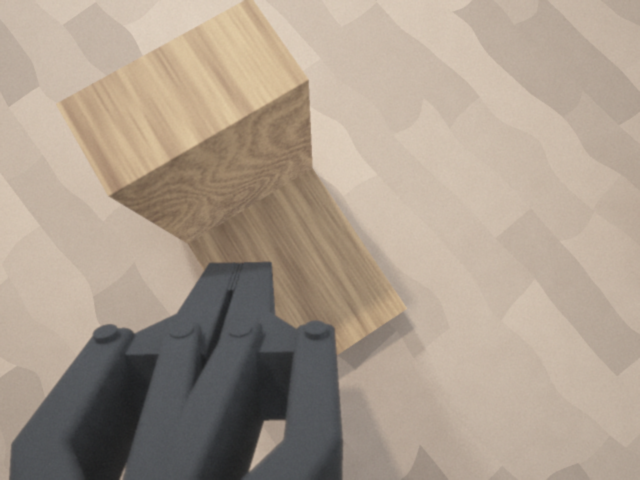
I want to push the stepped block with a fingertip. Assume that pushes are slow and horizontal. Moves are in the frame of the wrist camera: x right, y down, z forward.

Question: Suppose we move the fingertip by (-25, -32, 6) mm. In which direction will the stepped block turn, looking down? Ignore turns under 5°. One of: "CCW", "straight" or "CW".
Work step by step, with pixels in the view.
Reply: The push goes from (243, 290) to (162, 181).
In the view, it goes mostly up.
The center of mass is at (237, 182). Projected to the push's height, it's at (225, 161).
The push's line passes left of the center of mass.
Pushing up, left of the center of mass, turns it clockwise.
Answer: CW
